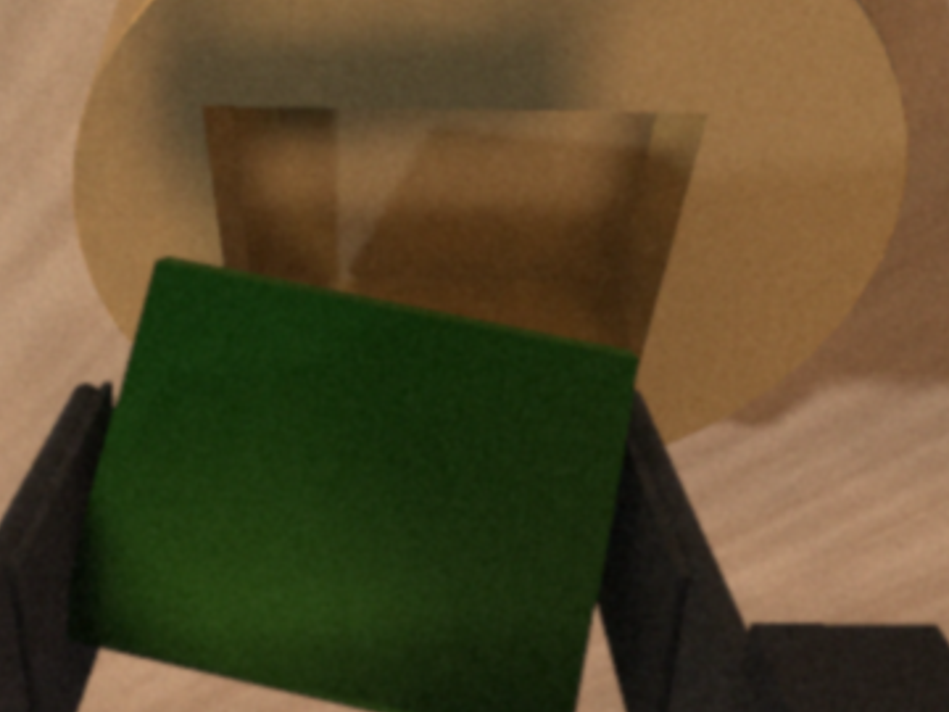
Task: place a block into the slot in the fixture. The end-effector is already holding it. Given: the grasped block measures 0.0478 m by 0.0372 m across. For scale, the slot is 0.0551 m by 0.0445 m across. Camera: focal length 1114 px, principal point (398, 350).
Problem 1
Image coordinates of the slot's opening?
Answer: (445, 258)

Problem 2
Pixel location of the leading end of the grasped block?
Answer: (402, 340)

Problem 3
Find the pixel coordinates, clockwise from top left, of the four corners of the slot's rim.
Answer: (201, 105), (708, 112), (636, 377), (238, 373)

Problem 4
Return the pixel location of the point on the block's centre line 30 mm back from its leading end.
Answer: (342, 607)

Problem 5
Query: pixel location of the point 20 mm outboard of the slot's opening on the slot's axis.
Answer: (450, 382)

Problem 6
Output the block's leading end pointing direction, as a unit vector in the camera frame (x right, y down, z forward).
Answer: [0.21, -0.96, 0.19]

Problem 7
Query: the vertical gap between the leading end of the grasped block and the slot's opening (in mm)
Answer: 16 mm

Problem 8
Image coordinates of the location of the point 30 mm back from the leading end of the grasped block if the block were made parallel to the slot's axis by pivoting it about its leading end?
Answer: (403, 574)

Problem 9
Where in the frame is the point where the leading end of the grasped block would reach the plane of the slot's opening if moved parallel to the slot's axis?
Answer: (401, 245)

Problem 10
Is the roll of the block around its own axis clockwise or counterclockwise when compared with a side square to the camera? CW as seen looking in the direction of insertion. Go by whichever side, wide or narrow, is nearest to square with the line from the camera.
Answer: Counterclockwise

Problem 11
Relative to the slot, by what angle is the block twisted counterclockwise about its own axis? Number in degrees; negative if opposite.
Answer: 0

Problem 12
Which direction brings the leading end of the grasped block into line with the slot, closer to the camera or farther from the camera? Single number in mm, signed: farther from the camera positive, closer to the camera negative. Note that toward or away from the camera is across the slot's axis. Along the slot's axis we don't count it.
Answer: 2

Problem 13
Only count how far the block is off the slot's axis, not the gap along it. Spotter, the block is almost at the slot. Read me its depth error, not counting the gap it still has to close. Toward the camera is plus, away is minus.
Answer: +2 mm

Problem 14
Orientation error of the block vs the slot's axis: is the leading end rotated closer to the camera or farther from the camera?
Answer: Closer
